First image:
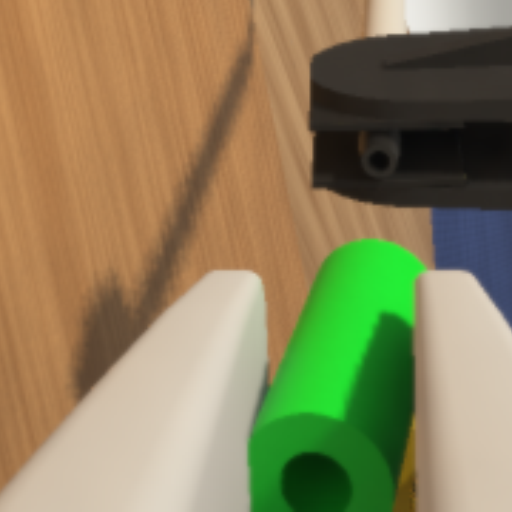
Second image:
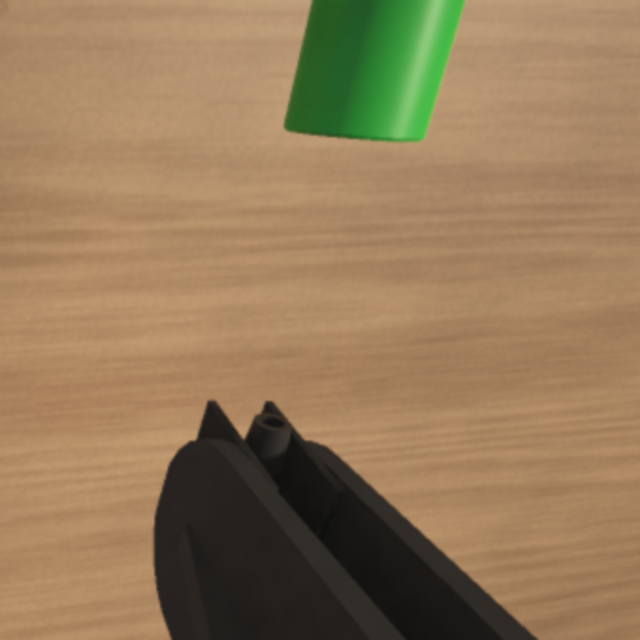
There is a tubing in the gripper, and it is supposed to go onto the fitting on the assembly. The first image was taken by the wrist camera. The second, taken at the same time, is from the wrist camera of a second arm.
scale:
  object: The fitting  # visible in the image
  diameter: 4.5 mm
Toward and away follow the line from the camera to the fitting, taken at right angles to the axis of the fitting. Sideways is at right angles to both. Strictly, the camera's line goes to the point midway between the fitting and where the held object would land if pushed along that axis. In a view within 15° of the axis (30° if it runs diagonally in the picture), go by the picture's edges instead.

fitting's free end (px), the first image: (379, 161)
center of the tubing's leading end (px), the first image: (375, 296)
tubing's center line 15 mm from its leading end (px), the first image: (346, 389)
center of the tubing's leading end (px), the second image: (351, 135)
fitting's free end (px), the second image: (272, 422)
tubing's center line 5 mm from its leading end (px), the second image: (369, 66)
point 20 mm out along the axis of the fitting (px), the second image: (341, 213)
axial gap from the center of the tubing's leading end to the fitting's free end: 26.1 mm
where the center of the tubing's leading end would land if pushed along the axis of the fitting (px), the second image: (259, 422)
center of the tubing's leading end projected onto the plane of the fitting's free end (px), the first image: (380, 174)
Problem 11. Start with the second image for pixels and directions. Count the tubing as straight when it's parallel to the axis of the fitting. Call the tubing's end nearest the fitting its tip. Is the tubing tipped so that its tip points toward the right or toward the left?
Its tip points toward the right.
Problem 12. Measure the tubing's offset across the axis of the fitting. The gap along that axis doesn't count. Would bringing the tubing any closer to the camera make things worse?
Yes
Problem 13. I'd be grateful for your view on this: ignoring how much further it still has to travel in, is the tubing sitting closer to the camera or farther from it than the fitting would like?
closer
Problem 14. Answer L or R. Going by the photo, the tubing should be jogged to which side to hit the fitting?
R
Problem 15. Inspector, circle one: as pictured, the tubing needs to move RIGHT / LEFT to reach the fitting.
Right
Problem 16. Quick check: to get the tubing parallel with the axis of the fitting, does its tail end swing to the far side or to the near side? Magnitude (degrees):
near side, 6 degrees
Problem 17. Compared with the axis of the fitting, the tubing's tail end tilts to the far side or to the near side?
far side
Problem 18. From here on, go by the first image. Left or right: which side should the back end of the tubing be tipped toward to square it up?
Right
